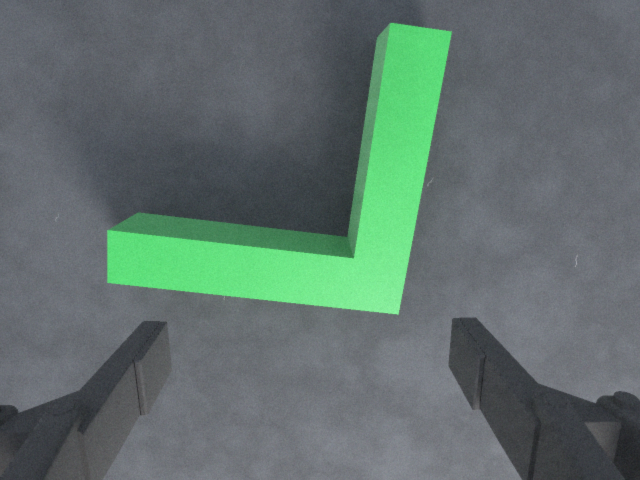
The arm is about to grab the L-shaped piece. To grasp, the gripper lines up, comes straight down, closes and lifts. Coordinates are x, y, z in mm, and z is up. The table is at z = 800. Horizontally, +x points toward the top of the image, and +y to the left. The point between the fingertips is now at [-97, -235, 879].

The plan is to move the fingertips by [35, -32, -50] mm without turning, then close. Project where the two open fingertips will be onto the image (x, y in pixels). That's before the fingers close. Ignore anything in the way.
[282, 201] and [500, 200]

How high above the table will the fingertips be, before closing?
29 mm

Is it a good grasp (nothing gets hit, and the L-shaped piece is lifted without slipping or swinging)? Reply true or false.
true
